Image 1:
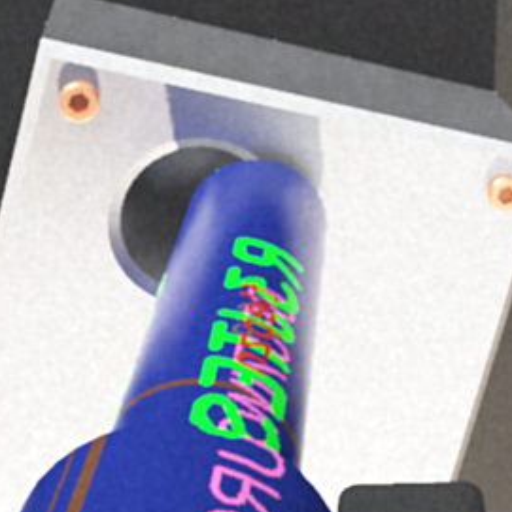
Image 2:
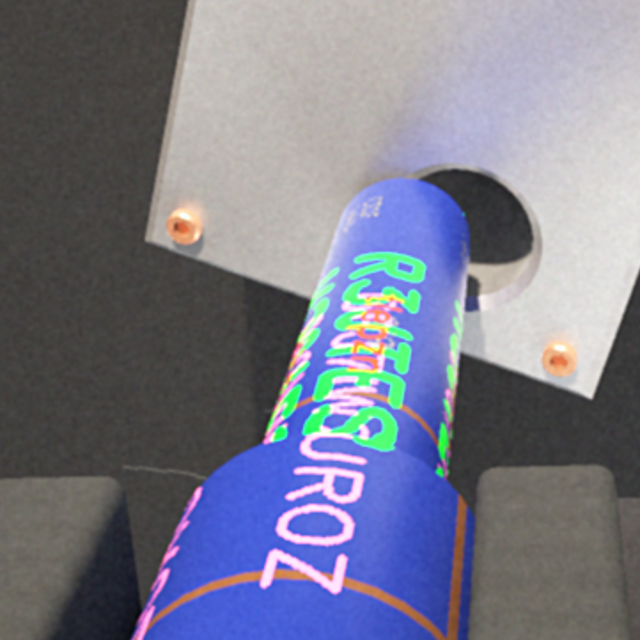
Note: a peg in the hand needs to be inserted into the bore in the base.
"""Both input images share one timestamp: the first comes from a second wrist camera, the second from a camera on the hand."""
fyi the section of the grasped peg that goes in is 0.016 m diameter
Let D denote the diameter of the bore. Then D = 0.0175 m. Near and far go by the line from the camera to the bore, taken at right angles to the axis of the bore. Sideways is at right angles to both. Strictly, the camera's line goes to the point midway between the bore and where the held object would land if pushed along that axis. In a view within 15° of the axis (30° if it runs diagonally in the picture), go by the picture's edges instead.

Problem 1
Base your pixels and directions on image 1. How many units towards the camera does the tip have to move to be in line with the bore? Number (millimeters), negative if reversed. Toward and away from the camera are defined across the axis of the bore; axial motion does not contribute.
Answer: +1.0

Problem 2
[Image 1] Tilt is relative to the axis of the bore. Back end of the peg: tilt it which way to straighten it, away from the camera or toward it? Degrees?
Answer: Toward the camera, 2.4°

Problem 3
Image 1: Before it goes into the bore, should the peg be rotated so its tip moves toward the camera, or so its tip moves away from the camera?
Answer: It should be rotated so its tip moves away from the camera.

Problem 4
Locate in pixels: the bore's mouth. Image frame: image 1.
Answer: (197,223)

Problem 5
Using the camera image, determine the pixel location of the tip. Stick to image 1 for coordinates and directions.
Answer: (257,225)

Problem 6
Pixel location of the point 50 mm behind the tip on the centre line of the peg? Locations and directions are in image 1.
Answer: (194,499)

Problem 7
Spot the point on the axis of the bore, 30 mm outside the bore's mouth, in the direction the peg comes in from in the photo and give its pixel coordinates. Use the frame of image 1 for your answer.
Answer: (210,338)

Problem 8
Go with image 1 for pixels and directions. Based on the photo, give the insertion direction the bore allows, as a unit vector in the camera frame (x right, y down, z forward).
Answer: [-0.17, -0.21, 0.96]

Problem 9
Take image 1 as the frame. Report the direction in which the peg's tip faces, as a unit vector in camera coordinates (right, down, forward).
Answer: [0.01, -0.28, 0.96]

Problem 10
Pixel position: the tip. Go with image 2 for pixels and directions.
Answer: (403,240)

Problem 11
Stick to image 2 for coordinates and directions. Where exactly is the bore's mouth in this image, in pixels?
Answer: (460,238)

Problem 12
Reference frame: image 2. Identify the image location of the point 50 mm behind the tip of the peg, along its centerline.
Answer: (346,503)

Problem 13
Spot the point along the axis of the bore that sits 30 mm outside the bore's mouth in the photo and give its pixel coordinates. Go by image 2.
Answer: (391,385)

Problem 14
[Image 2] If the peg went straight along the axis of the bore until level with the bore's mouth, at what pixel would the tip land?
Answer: (407,233)

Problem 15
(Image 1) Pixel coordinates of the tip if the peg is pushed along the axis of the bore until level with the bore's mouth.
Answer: (256,220)
